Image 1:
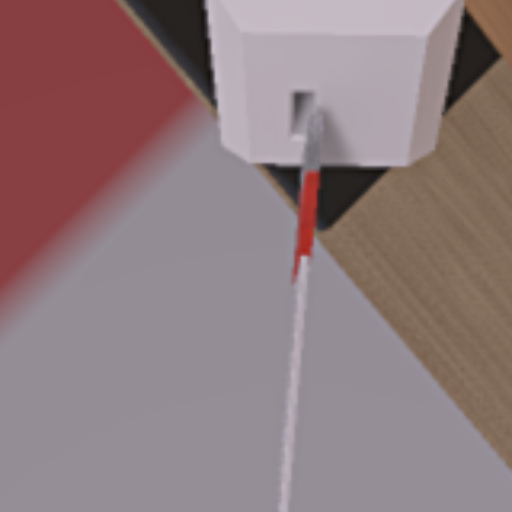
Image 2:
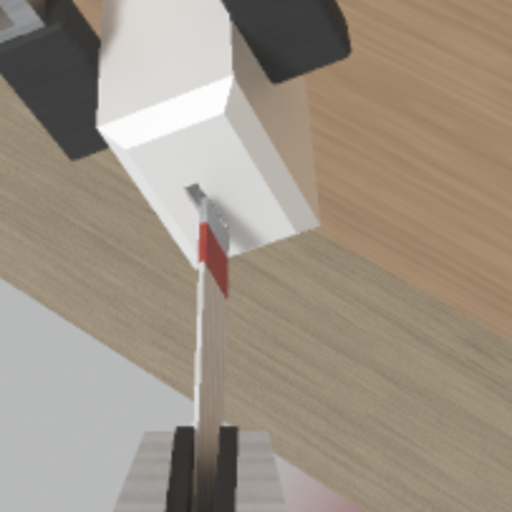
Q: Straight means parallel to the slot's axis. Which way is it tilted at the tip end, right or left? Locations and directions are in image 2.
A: right
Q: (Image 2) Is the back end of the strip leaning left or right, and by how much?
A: Left, 3°
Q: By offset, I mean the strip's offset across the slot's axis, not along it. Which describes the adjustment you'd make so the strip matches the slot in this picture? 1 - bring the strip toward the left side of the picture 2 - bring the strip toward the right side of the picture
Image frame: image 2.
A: 1
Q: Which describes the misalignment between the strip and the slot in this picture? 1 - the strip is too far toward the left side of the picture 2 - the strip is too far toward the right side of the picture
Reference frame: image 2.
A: 2
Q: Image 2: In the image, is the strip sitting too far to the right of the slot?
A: Yes
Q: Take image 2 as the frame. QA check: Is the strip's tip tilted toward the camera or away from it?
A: The tip is tilted 3° toward the camera.
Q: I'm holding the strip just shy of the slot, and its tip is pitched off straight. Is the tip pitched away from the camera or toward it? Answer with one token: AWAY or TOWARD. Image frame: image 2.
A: TOWARD
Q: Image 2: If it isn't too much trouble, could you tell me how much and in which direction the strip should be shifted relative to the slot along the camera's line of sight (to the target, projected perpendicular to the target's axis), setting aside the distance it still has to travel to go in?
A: 0.7 mm toward the camera
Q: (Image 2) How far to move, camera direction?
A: 0.7 mm toward the camera.
